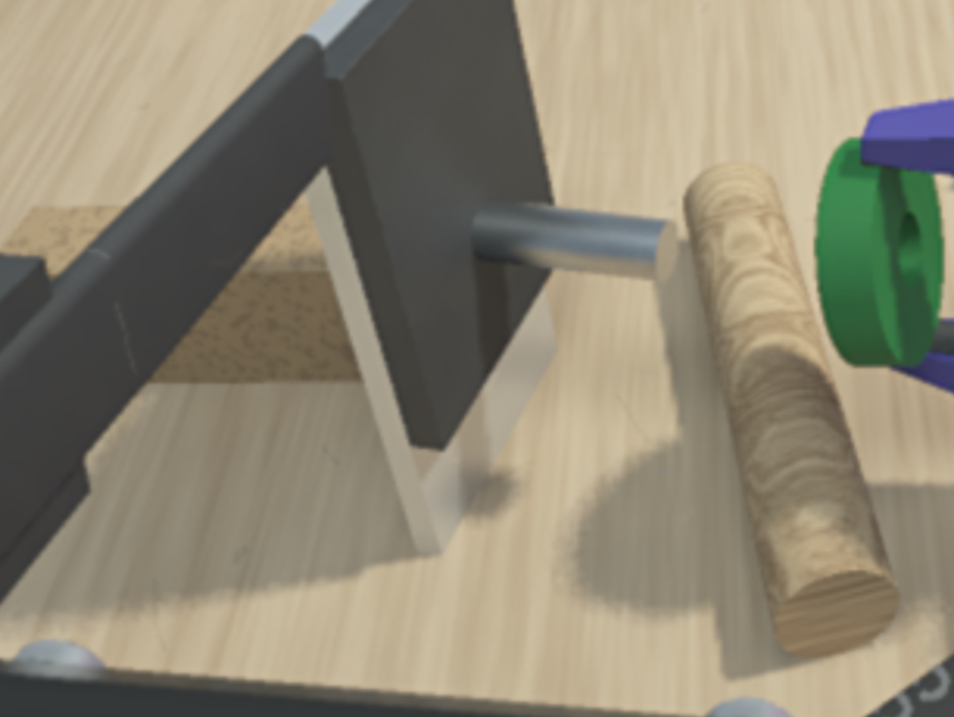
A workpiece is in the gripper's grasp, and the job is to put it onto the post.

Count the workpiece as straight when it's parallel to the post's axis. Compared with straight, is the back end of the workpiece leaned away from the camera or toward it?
Toward the camera
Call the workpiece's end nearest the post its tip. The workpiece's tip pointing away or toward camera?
away
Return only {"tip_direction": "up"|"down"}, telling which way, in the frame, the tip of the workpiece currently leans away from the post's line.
{"tip_direction": "down"}
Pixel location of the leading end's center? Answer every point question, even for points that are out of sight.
[856, 250]
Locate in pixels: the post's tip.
[667, 250]
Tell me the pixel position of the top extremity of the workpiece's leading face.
[856, 138]
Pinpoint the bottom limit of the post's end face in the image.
[662, 282]
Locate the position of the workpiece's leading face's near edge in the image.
[813, 247]
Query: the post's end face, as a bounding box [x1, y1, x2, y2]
[655, 219, 678, 282]
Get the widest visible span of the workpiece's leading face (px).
229 px
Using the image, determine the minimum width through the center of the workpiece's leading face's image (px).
79 px
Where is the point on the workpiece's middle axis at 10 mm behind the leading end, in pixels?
[910, 248]
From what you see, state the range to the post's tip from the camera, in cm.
28.7 cm
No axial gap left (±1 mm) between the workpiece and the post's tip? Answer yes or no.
No
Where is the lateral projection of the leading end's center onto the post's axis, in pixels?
[854, 272]
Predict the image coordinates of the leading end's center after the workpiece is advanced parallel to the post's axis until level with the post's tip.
[669, 229]
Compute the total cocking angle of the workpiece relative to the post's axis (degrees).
11°
